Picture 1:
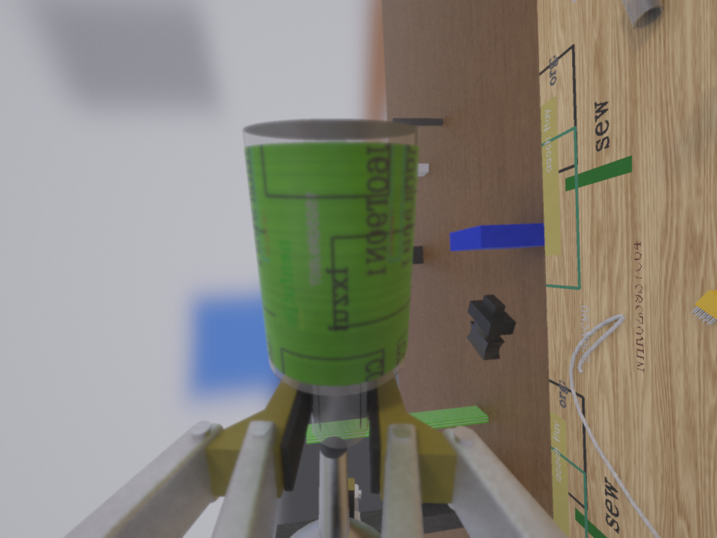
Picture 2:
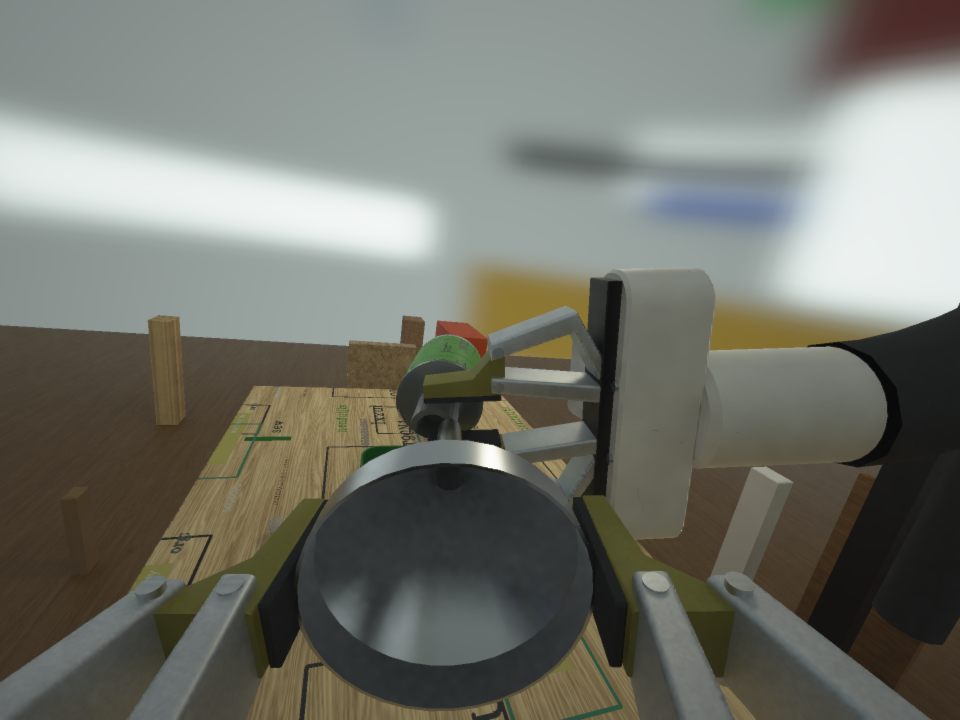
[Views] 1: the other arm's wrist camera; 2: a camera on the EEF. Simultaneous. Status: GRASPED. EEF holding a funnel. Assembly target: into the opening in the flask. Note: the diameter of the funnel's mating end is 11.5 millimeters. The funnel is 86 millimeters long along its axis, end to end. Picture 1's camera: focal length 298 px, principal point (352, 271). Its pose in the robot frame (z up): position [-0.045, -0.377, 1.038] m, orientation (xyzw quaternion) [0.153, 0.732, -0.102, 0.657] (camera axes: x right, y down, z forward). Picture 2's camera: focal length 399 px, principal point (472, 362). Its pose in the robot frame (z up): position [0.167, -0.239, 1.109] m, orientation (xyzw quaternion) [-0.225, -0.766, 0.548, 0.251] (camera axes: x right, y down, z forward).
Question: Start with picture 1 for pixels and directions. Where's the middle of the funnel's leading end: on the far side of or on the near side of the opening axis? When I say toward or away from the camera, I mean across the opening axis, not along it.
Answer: Near side
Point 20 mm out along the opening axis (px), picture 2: (426, 454)
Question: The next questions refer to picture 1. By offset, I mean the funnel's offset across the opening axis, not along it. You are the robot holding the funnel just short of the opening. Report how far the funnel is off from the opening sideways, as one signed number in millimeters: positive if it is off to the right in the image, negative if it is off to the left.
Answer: -2.7 mm
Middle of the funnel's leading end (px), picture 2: (449, 429)
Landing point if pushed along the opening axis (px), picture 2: (450, 426)
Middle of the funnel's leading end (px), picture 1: (333, 447)
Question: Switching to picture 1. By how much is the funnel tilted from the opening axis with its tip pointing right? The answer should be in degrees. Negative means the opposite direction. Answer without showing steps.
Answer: 1
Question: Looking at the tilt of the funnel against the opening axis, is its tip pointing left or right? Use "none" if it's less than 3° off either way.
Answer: none
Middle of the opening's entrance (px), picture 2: (432, 430)
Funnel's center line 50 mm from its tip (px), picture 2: (449, 499)
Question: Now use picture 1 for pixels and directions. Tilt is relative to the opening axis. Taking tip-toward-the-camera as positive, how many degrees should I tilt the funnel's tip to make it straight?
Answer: 4 degrees
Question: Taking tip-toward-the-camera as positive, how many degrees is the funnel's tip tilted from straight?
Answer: -4 degrees
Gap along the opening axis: 2.4 mm
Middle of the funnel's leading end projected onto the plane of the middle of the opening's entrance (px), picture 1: (333, 441)
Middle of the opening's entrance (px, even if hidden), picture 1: (340, 423)
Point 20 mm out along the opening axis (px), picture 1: (341, 464)
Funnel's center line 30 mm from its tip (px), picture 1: (334, 513)
